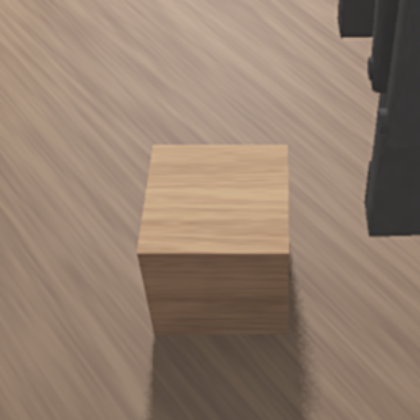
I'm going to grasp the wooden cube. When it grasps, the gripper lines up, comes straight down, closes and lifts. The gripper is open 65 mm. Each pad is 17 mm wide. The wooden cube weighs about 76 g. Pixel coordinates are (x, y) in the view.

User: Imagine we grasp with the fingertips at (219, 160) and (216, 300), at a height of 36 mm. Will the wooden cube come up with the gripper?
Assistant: Yes.
